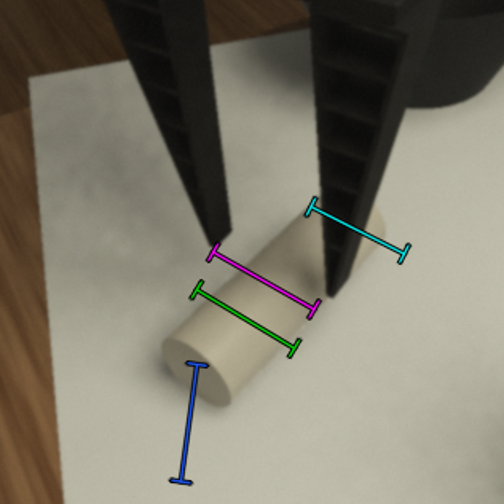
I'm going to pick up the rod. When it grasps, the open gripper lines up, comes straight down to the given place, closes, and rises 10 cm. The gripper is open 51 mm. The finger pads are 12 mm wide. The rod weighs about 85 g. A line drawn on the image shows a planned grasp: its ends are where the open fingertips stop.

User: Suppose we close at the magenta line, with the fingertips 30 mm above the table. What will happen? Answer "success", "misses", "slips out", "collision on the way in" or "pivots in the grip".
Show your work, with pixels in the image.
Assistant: Open fingertips: (213, 252) and (314, 309)
Way in: clear.
The fingers overlap it by 4 mm from their tips.
They meet a corner or a slope.
That's too steep for friction to hold.
Answer: slips out
